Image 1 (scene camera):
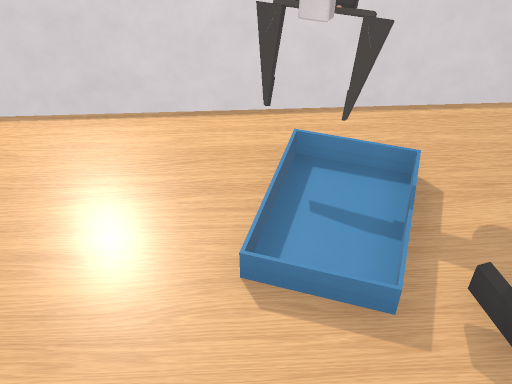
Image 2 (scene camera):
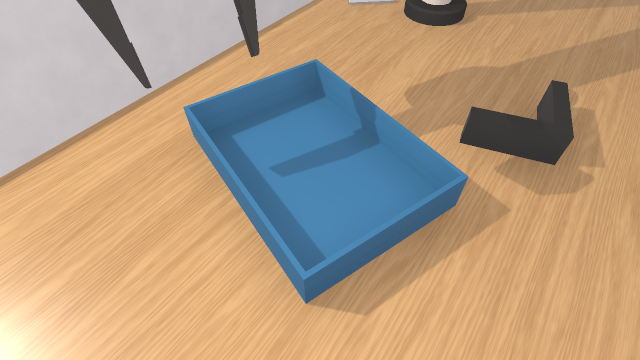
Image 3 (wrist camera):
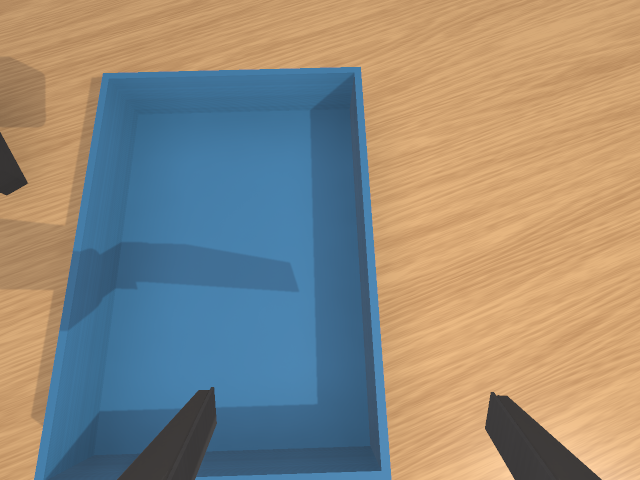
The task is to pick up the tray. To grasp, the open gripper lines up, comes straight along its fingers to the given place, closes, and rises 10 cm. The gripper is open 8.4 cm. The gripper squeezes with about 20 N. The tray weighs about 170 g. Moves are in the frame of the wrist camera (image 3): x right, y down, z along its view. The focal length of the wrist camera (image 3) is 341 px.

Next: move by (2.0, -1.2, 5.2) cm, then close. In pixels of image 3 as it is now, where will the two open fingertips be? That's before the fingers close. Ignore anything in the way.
(293, 324) and (475, 327)

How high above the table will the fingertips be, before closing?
4.0 cm

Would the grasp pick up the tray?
No.

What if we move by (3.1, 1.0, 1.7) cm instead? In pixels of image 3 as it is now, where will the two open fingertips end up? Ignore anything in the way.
(316, 410) and (551, 414)
